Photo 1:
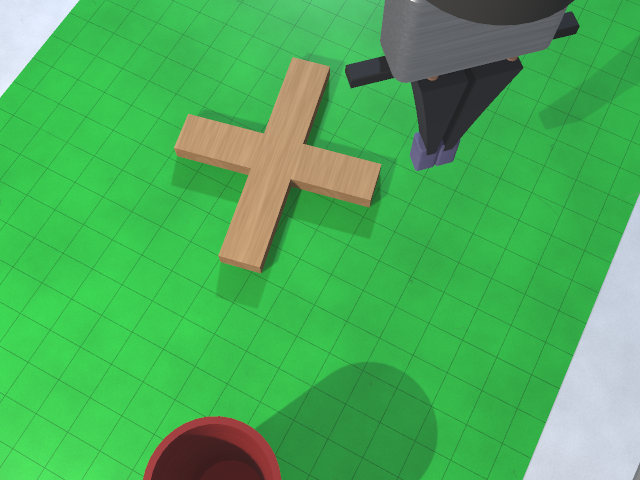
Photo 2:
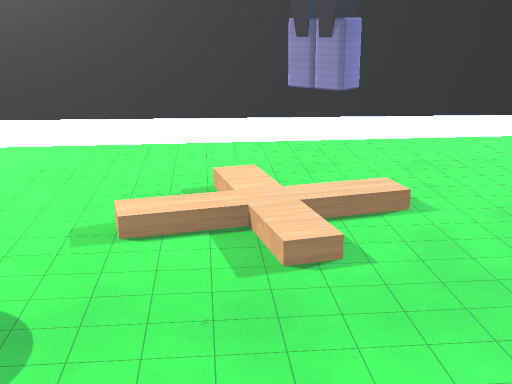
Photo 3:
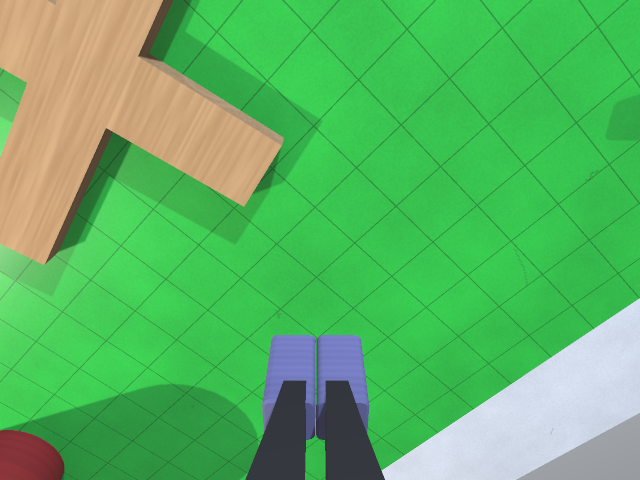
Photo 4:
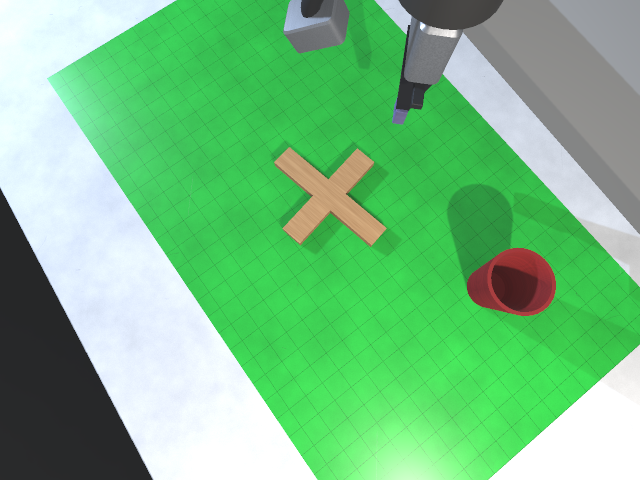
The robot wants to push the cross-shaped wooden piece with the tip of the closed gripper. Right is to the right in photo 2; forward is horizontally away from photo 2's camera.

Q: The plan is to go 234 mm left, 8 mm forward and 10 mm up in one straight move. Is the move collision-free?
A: Yes.
